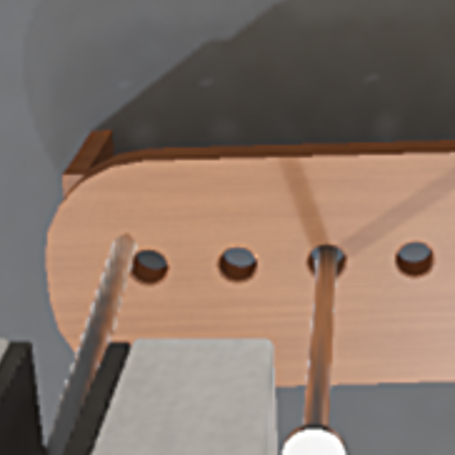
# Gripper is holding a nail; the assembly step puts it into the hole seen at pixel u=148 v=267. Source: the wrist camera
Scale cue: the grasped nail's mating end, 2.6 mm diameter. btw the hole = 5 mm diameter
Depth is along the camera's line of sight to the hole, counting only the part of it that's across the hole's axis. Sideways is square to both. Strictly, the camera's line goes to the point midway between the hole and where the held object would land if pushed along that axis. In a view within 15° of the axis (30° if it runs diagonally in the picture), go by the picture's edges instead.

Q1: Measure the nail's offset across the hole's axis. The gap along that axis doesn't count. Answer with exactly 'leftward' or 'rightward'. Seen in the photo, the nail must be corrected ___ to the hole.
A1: rightward
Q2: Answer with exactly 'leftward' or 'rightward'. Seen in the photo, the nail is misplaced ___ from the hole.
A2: leftward
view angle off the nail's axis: 20°
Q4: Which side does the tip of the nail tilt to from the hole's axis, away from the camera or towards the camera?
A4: away
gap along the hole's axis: 11.3 mm
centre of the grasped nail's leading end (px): (127, 234)
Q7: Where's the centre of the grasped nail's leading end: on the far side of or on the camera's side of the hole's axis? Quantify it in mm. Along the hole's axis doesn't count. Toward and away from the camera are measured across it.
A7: 10.5 mm to the camera's side
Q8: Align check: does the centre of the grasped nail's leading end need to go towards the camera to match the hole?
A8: no
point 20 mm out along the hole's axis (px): (110, 365)
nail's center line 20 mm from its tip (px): (106, 307)
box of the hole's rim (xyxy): [129, 250, 167, 284]
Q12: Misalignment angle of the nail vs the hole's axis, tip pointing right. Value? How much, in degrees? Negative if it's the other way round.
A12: -3
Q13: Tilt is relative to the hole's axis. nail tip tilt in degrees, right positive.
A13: -3
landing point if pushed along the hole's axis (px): (148, 188)
